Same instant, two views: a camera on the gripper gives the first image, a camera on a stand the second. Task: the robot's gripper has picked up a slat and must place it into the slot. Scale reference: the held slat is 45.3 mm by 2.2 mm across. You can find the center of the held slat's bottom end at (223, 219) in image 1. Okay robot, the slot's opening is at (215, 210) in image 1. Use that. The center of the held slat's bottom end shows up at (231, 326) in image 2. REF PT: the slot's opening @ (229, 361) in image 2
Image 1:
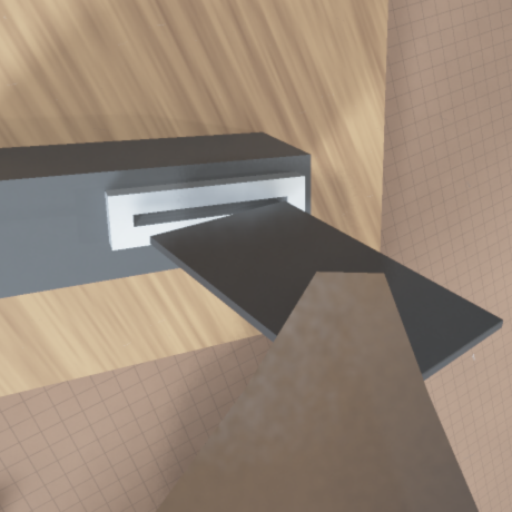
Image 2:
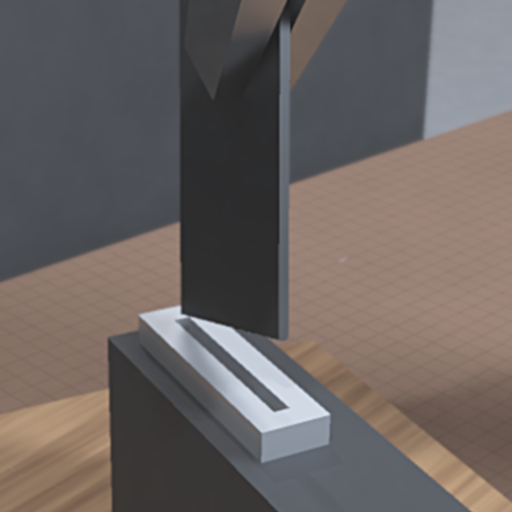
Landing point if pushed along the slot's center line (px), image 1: (215, 212)
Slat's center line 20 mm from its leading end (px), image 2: (231, 233)
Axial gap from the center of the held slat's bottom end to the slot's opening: 0.8 cm
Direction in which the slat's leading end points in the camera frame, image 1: [-0.72, -0.32, 0.61]
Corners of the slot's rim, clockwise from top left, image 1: (132, 214), (287, 196), (287, 207), (133, 227)
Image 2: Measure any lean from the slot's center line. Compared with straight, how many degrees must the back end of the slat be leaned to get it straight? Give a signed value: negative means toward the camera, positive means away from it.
-19°
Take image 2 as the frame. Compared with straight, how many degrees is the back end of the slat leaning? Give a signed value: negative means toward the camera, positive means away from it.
+19°
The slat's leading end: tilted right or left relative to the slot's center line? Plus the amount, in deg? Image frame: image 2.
1° right
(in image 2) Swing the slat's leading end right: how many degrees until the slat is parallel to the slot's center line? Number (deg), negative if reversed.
-1
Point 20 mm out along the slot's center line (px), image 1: (234, 230)
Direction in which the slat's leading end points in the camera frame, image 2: [-0.01, 0.99, 0.12]
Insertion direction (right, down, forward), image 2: [-0.06, 0.90, 0.43]
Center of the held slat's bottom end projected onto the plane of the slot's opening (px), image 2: (230, 361)
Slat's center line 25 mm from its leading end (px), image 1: (275, 253)
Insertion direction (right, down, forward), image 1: [-0.50, -0.22, 0.83]
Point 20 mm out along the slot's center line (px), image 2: (230, 278)
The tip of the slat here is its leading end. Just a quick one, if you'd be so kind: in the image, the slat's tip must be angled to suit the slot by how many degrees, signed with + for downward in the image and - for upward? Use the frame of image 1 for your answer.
+9°
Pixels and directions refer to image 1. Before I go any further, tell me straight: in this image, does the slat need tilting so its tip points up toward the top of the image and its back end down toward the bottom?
No
